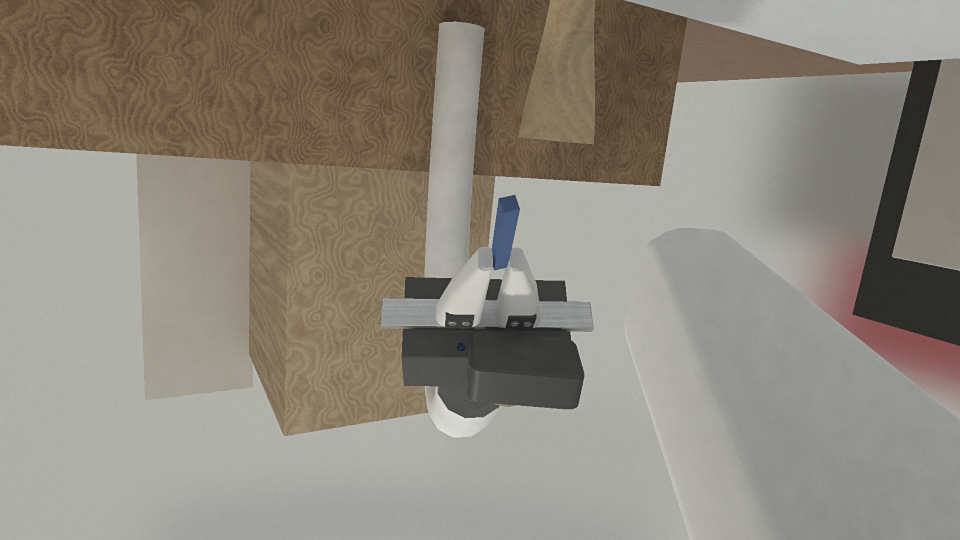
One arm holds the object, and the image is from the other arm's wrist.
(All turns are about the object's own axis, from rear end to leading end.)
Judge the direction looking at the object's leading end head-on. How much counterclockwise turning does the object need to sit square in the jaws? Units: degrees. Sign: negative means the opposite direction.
-14

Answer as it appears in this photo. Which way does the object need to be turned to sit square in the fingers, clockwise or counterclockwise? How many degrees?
14 degrees clockwise

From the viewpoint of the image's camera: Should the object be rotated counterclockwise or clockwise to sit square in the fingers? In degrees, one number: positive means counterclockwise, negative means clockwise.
-14
